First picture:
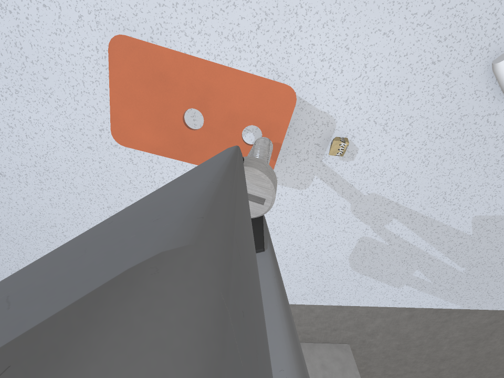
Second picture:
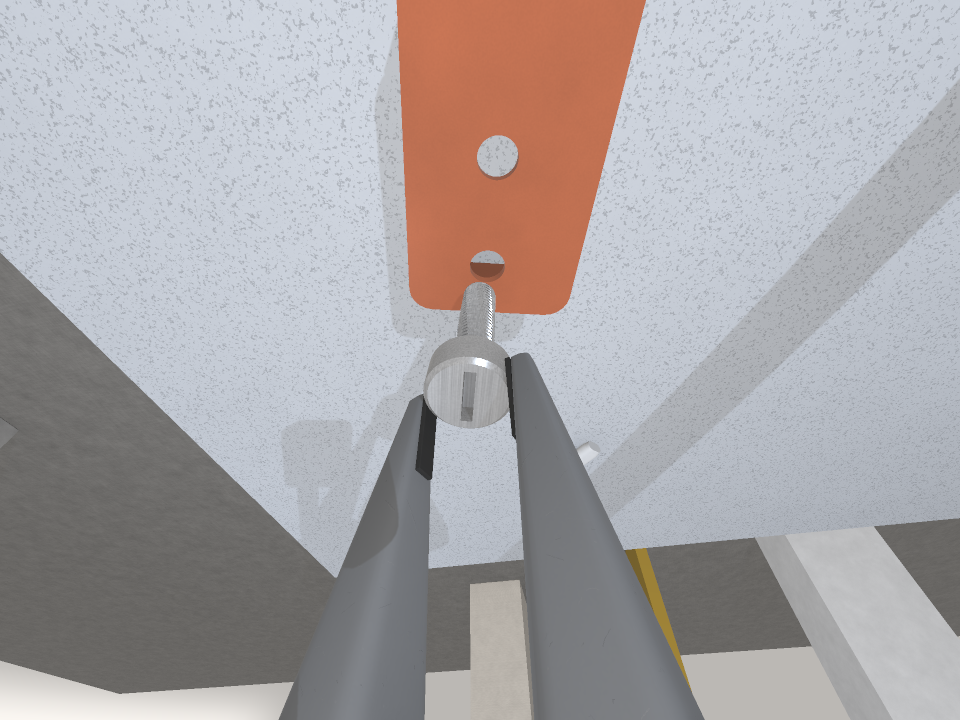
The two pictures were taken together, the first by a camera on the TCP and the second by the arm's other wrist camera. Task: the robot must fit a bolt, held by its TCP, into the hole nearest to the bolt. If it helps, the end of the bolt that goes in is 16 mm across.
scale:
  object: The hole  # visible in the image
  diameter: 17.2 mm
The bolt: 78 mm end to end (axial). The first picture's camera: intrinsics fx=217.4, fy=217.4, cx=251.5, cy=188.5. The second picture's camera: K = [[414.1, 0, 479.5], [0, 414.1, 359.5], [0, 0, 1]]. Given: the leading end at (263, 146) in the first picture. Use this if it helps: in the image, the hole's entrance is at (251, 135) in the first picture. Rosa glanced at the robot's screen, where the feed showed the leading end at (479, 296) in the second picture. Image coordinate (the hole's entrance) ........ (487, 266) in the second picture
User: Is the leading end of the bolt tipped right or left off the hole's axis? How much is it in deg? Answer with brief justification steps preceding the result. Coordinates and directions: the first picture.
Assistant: Leading end at (263, 146)
50 mm back along its center line: (253, 172)
If it were straight, that would be at (265, 169)
The difference has a component of 11.8 px left
At about 1.65 px/mm, that's 11.8 / 1.65 = 7.2 mm
Its rear end leans asin(7.2 / 50) = 8° that way, so its leading end points right
Final answer: Right, 8 deg
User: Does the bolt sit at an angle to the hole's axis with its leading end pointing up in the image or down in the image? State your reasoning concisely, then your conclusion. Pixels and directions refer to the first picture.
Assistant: Leading end at (263, 146)
50 mm back along its center line: (253, 172)
If it were straight, that would be at (265, 169)
The difference has a component of 3.0 px down in the image
At about 1.53 px/mm, that's 3.0 / 1.53 = 2.0 mm
Its rear end leans asin(2.0 / 50) = 2° that way, so its leading end points up in the image
Final answer: Up
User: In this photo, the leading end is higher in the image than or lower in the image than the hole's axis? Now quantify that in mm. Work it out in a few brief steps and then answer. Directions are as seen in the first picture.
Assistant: Leading end at (263, 146), hole at (251, 135)
Gap along the axis ≈ 10.0 mm
Pushed straight in, it lands at (263, 142)
Its miss has a component of 7.0 px down in the image
Scale that way ≈ 1.18 px/mm
Offset = 7.0 / 1.18 = 5.9 mm
Final answer: Lower, 5.9 mm
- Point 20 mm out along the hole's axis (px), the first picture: (251, 142)
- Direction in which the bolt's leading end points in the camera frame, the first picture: [0.16, -0.49, 0.86]
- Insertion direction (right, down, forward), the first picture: [0.02, -0.46, 0.89]
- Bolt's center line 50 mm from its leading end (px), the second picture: (473, 351)
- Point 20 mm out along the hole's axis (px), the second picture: (488, 288)
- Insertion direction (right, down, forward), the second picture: [-0.02, -0.66, 0.75]
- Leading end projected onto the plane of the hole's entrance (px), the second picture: (479, 285)
